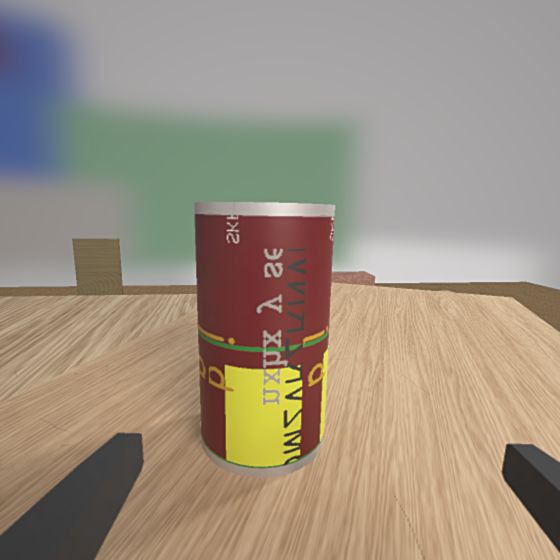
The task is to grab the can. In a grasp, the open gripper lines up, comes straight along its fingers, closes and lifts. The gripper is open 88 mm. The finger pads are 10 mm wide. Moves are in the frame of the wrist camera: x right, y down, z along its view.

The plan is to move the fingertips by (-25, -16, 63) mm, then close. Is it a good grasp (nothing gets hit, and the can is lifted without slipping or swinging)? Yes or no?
No

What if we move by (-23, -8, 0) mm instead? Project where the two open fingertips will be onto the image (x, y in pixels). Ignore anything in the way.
(50, 413) and (409, 423)

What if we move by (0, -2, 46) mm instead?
(191, 382) and (423, 388)
